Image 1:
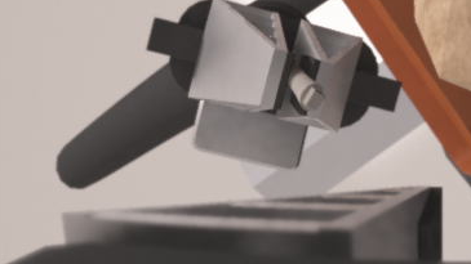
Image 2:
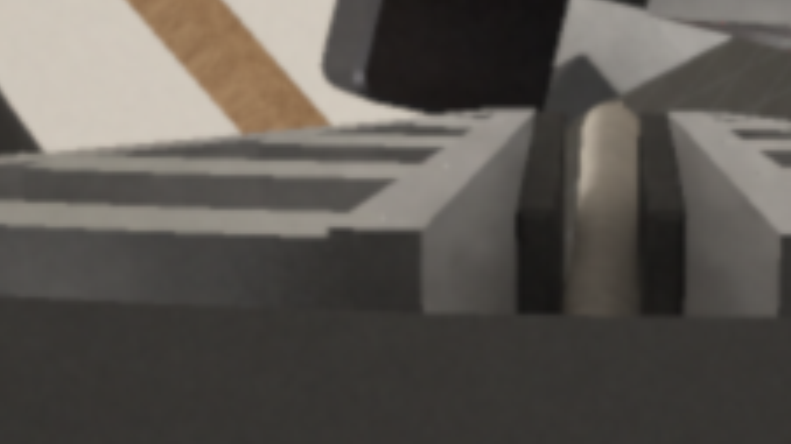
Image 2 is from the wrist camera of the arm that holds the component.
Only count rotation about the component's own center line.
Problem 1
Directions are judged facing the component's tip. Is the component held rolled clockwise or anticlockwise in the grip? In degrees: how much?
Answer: Clockwise, 17 degrees
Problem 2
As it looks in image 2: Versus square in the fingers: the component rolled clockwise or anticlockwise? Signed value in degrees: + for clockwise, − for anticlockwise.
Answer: -17
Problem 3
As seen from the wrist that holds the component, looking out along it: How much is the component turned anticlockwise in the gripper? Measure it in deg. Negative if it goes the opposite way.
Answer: 17
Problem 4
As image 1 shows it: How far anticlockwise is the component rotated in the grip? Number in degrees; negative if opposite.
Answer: -17
